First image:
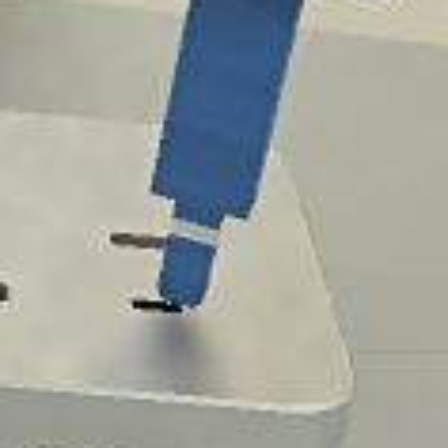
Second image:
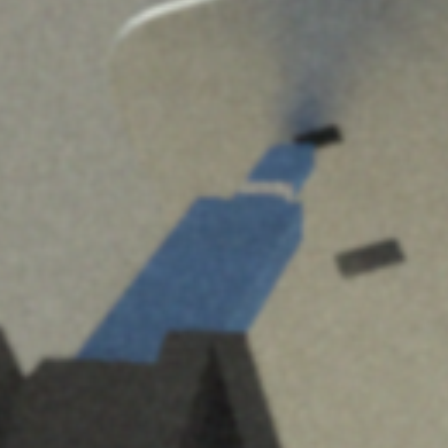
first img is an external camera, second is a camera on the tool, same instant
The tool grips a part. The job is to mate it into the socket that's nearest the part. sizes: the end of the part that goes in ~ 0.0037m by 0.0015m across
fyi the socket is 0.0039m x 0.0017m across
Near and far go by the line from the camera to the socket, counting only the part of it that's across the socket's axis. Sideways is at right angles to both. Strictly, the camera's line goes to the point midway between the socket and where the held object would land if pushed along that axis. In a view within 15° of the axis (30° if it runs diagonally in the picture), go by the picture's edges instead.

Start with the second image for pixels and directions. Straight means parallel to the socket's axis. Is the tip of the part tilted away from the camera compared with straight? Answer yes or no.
yes
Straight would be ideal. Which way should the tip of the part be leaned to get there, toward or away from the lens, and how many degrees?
Toward the lens, 7°
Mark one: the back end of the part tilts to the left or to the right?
left
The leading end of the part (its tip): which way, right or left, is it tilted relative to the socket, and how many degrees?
Right, 6°
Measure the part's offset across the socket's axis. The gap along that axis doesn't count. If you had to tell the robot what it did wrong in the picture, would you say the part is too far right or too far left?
I'd say it's too far left.
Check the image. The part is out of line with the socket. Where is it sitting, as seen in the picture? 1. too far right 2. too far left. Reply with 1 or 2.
2
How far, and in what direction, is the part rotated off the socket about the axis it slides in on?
19 degrees clockwise
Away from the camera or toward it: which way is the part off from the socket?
away
